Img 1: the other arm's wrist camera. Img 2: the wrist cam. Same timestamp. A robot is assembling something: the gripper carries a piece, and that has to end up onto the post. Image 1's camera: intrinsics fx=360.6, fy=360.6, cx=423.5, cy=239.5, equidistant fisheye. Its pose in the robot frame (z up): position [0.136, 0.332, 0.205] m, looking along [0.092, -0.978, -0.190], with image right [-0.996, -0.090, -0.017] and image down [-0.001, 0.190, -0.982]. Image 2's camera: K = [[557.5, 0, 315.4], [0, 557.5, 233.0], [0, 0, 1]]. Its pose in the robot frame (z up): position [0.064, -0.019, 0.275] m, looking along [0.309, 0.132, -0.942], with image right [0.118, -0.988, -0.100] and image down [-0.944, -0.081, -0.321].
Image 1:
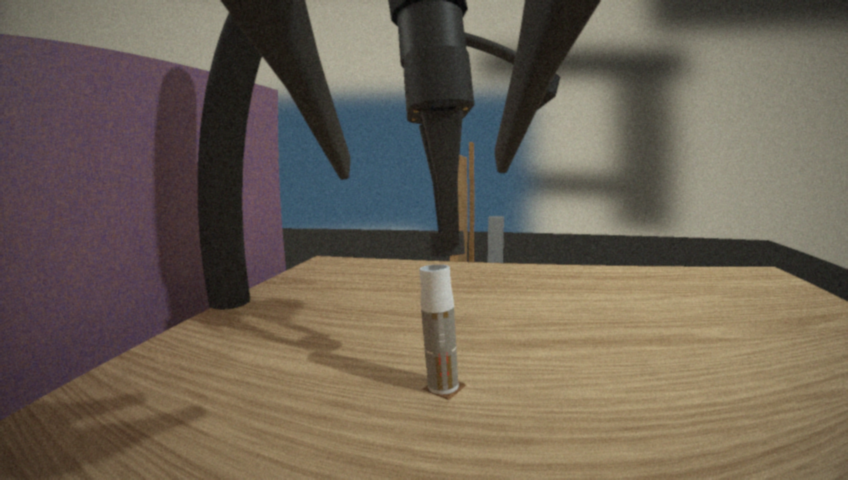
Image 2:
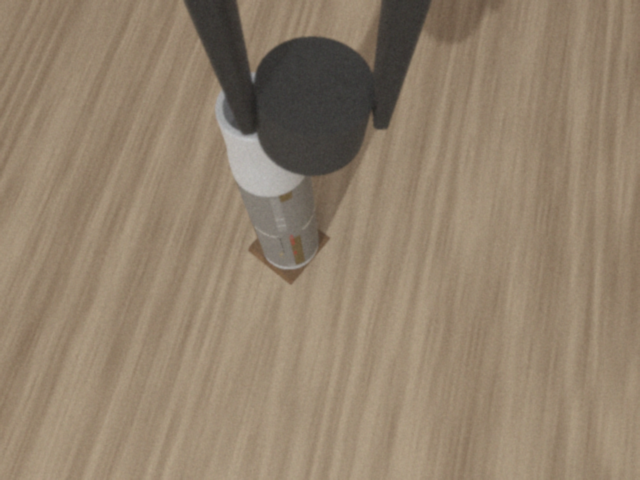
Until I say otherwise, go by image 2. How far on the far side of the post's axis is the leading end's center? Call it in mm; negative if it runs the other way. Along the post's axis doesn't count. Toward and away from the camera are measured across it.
-17
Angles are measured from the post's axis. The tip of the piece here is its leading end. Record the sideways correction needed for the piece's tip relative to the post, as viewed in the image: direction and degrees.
Right, 6.3°
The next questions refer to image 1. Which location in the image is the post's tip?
(434, 267)
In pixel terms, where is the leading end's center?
(447, 254)
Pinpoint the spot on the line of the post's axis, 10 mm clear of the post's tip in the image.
(433, 256)
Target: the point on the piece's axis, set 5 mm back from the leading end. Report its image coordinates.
(447, 249)
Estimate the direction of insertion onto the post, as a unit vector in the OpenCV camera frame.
[0.08, 0.99, 0.14]
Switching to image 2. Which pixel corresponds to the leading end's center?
(310, 128)
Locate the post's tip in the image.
(256, 104)
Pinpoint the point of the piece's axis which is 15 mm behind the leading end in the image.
(313, 98)
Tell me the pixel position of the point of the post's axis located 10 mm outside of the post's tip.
(251, 85)
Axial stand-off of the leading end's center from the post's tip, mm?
7 mm
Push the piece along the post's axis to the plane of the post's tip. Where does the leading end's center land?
(311, 141)
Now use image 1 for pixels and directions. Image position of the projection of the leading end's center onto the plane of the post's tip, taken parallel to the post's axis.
(448, 262)
